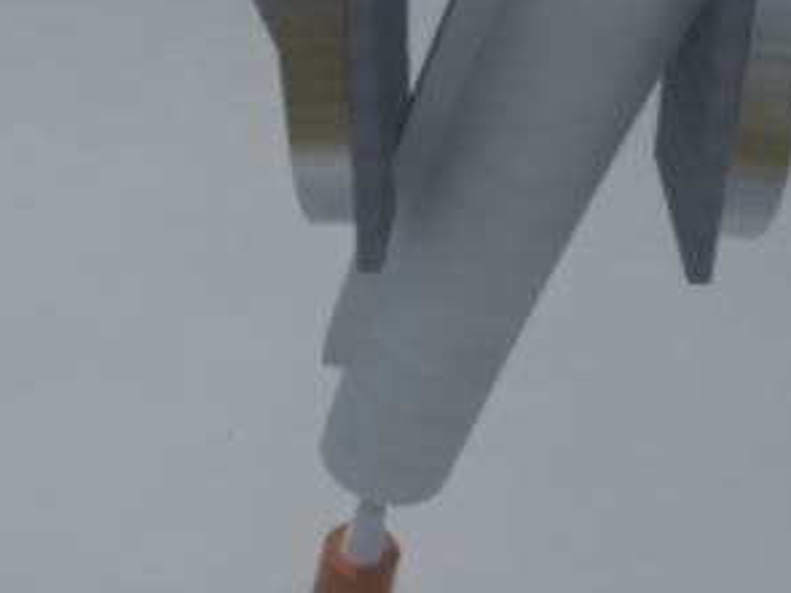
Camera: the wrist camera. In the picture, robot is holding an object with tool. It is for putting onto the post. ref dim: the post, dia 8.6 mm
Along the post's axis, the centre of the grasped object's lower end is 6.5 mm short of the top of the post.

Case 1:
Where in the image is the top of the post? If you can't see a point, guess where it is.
(372, 504)
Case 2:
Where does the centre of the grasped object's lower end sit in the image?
(384, 457)
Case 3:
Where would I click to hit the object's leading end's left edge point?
(320, 438)
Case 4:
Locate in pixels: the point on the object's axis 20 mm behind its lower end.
(453, 296)
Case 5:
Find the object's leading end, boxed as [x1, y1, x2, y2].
[318, 409, 447, 508]
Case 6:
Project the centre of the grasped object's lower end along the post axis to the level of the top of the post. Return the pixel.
(372, 506)
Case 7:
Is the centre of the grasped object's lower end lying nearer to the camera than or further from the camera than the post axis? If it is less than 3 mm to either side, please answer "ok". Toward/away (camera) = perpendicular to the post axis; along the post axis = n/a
ok
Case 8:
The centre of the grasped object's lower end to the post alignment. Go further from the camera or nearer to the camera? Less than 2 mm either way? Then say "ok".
ok
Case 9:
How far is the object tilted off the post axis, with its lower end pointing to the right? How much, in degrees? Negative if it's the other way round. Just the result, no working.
-6
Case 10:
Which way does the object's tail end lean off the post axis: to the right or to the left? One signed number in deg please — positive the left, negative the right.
-6
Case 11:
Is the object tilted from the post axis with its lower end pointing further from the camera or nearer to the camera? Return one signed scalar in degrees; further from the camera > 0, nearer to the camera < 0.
3
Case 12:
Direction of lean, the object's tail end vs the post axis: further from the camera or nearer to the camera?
Nearer
